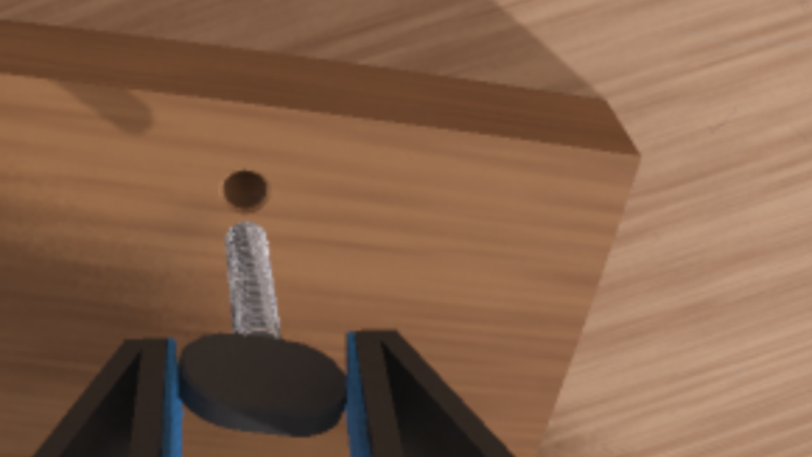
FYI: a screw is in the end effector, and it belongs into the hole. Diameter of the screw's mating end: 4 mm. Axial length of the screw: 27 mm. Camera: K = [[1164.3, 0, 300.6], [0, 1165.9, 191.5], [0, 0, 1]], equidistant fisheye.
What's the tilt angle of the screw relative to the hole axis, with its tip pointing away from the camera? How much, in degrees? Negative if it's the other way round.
0
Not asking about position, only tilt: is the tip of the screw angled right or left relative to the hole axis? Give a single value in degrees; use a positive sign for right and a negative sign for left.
-3
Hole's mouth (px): [244, 191]
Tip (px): [245, 237]
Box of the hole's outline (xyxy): [222, 172, 266, 210]
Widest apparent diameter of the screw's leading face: 42 px
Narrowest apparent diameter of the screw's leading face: 35 px
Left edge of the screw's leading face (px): [224, 238]
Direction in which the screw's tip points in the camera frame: [-0.10, -0.49, 0.87]
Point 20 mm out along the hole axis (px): [246, 305]
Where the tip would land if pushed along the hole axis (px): [244, 193]
